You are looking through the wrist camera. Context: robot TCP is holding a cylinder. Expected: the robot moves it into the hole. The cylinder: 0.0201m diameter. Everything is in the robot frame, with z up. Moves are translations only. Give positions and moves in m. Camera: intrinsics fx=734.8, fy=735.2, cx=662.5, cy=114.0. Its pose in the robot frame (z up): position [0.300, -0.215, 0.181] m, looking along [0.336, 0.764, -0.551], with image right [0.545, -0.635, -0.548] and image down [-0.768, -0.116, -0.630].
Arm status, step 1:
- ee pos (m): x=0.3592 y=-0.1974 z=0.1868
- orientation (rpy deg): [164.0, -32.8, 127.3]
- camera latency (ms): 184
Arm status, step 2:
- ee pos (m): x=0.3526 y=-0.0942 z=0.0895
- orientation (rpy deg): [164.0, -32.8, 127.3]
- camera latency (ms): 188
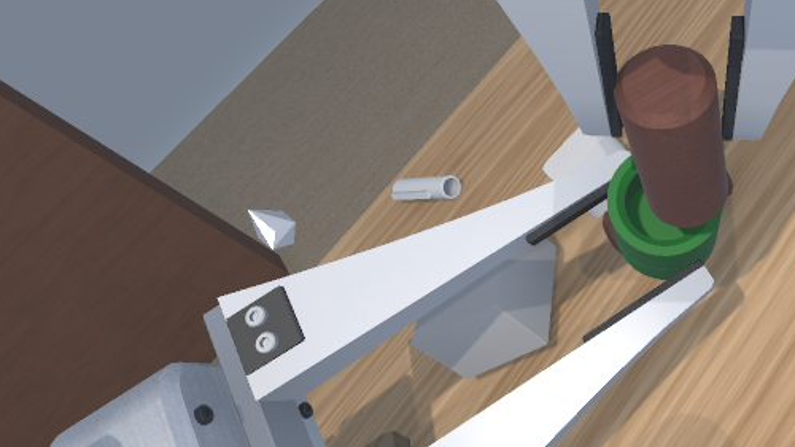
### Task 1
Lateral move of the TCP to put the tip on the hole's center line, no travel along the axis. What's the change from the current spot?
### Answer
x=-0.0022 y=0.0041 z=0.0034
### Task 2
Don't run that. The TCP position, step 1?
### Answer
x=0.3592 y=-0.1974 z=0.1868
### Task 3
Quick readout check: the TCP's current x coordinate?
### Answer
0.3526 m
